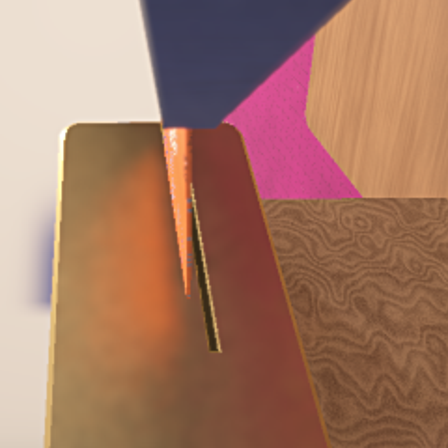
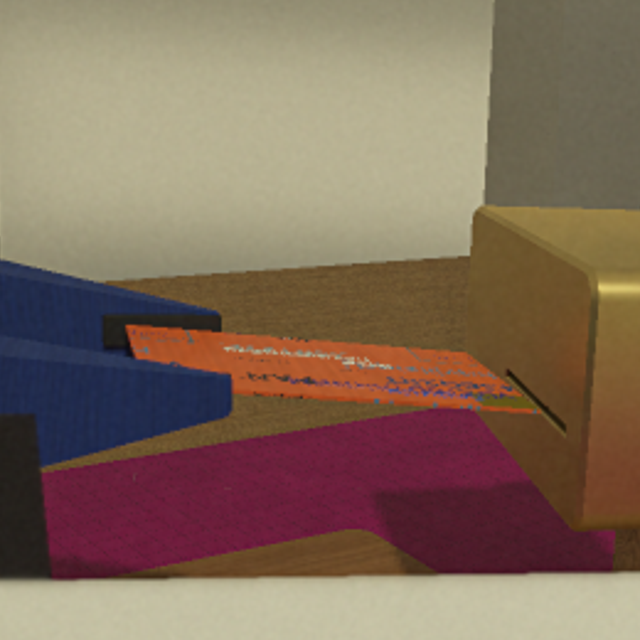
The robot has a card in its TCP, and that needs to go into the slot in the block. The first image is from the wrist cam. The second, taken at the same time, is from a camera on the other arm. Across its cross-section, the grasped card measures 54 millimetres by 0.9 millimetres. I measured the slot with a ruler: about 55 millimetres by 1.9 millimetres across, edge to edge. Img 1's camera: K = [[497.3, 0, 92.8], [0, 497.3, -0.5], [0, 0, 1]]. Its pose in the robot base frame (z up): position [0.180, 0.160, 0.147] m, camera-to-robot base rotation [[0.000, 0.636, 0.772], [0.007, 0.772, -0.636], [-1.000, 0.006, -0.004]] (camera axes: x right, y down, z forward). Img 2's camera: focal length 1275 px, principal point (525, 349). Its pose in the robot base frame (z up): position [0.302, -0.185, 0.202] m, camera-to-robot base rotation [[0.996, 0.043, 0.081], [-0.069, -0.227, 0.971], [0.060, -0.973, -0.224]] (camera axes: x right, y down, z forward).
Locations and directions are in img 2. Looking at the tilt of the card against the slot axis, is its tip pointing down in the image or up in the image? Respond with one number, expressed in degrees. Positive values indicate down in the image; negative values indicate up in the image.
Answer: +4
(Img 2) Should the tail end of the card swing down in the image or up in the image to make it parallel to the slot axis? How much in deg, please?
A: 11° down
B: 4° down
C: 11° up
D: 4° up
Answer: B
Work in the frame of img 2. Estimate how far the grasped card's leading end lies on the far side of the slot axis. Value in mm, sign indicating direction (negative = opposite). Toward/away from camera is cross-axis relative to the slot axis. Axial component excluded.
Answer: -7
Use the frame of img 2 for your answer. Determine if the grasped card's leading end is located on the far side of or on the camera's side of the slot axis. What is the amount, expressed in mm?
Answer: 7 mm to the camera's side
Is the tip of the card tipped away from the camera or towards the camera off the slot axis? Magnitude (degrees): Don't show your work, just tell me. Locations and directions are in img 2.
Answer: 7° away
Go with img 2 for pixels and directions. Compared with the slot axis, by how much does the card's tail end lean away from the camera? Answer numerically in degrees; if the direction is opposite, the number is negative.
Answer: -7
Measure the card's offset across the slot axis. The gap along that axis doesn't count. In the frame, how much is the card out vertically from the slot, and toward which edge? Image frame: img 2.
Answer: 5 mm, toward the top edge
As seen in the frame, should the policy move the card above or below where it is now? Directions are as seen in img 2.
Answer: Below
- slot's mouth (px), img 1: (195, 235)
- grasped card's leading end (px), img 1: (173, 196)
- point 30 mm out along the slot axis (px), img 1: (211, 176)
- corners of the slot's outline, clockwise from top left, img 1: (178, 151), (184, 151), (218, 347), (210, 348)
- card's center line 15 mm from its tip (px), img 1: (172, 161)
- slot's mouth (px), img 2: (533, 399)
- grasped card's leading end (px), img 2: (500, 380)
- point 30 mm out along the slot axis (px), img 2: (415, 401)
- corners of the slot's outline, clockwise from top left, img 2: (507, 369), (565, 427), (564, 435), (506, 376)
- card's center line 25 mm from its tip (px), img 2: (402, 373)
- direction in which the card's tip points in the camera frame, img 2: [0.92, 0.08, 0.38]
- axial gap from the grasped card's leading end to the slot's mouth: 10 mm
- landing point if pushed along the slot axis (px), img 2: (541, 380)
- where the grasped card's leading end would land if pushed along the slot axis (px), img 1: (169, 215)
